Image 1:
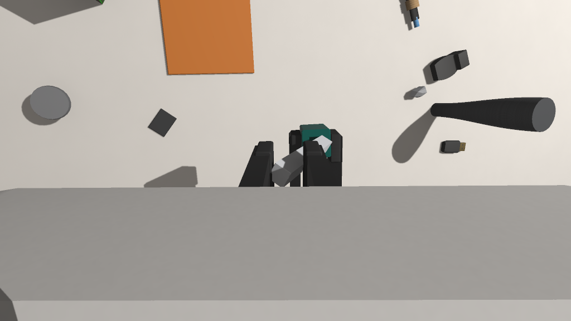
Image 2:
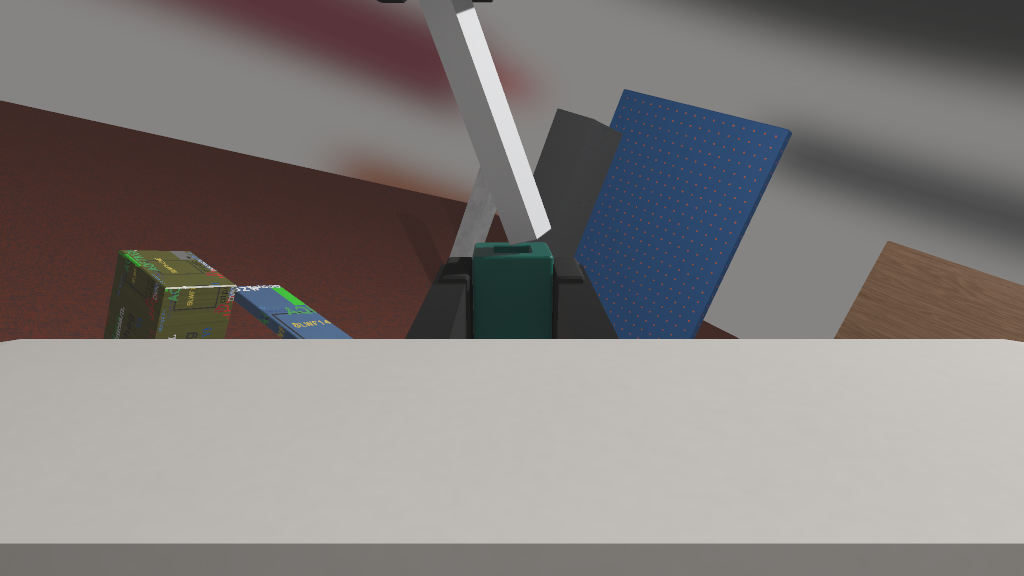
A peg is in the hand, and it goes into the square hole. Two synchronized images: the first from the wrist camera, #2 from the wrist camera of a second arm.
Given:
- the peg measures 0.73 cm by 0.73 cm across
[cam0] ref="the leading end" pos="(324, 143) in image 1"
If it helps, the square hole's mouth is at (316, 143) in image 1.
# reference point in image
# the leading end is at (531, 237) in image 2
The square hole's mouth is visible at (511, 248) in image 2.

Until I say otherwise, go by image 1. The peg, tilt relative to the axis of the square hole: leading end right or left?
right
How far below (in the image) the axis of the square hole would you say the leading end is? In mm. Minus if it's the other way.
-0.7
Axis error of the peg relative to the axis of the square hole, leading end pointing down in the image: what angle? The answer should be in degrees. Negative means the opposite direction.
-1
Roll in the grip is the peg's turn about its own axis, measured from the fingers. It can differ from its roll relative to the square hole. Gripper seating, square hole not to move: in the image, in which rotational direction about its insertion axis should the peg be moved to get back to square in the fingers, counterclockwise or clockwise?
Counterclockwise
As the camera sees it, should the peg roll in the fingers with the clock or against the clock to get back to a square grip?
against the clock
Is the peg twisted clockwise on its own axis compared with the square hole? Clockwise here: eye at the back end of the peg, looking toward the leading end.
yes
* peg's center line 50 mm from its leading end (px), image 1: (297, 162)
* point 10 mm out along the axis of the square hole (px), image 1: (317, 146)
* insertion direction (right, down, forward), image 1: [0.01, -0.21, 0.98]
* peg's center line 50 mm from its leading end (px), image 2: (448, 9)
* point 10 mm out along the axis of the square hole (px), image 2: (511, 204)
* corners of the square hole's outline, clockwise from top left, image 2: (493, 245), (529, 245), (531, 252), (493, 252)
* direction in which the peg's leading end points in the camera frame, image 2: [0.34, 0.90, 0.26]
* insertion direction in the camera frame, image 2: [0.00, 0.97, 0.26]
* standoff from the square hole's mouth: 2.6 mm
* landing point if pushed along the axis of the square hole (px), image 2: (530, 248)
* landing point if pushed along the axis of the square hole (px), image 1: (323, 142)
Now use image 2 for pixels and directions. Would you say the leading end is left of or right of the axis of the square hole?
right
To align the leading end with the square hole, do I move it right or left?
left
